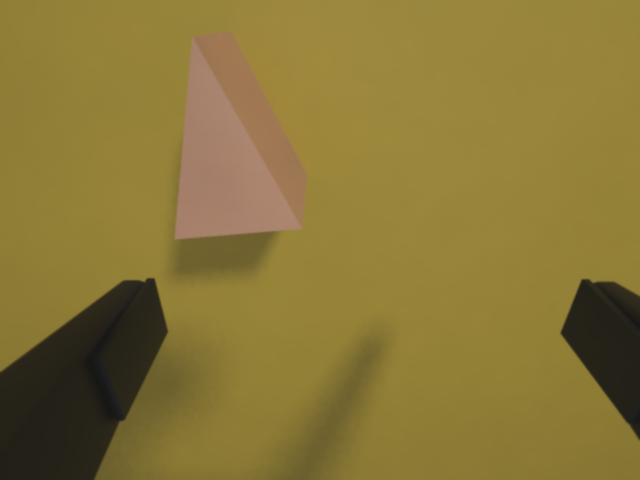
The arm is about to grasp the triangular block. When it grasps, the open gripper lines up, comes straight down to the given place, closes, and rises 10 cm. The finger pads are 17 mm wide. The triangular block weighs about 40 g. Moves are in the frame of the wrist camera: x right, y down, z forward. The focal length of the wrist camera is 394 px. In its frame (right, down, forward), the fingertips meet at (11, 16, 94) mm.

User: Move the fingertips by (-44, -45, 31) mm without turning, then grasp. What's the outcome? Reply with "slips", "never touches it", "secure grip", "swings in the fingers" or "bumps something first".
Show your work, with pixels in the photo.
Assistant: Open fingertips: (64, 147) and (369, 147)
Their height above the table: 24 mm
Way in: clear.
The fingers overlap it by 21 mm from their tips.
Width at the pads: 29 mm
Once gripped, the pads press on it about 20° from head-on.
Weight: about 40 g
Center of mass: (239, 154), 3 mm horizontally from the middle of where it's gripped
The pads can hold that.
Answer: secure grip

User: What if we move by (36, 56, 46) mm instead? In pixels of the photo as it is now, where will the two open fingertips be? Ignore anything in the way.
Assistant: (316, 440) and (590, 442)

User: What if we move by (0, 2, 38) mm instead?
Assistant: (207, 291) and (497, 291)

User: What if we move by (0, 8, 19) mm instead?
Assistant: (188, 321) and (527, 322)

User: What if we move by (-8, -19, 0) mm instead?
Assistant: (127, 225) and (534, 226)

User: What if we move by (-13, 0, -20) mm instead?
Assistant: (51, 323) and (570, 325)

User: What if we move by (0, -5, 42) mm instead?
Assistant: (211, 269) and (491, 270)

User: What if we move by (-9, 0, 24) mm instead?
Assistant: (165, 292) and (489, 293)
